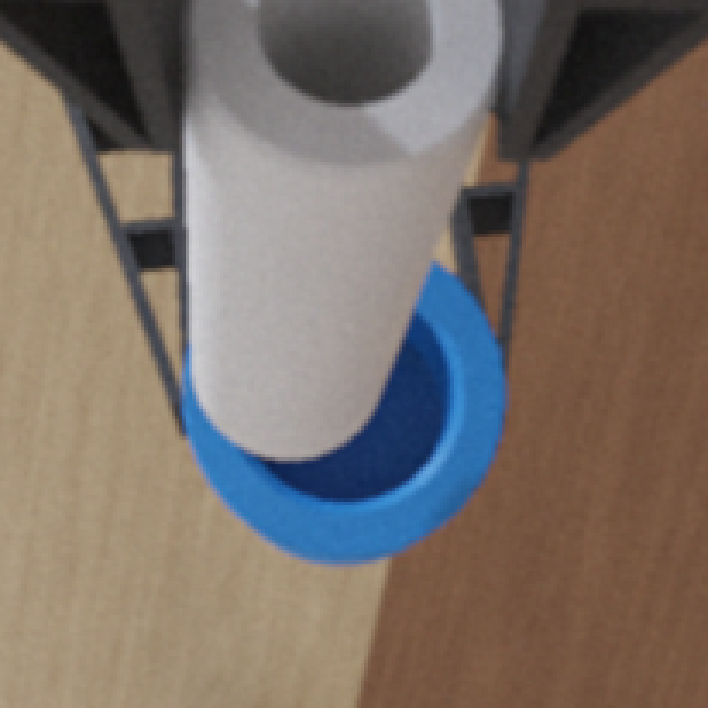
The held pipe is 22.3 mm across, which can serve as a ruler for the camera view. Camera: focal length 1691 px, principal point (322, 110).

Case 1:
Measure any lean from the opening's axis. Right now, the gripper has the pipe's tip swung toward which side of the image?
Left
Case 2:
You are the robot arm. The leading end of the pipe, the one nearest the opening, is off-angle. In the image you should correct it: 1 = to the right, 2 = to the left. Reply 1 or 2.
1
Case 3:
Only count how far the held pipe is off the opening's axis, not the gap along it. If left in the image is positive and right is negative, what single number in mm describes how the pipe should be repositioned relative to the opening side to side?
-7 mm
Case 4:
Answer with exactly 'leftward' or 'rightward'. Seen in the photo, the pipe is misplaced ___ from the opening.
leftward
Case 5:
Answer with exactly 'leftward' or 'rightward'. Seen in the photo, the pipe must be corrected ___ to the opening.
rightward
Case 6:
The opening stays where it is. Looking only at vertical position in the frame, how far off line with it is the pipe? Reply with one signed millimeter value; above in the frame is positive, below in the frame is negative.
+2 mm
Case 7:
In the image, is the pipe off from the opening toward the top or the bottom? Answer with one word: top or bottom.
top
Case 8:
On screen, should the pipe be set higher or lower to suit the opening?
lower
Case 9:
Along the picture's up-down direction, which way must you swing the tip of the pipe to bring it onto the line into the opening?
Upward
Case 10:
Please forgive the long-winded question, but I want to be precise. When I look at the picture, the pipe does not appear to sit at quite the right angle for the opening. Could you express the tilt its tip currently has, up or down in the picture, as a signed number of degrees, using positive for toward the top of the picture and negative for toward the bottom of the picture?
-7°
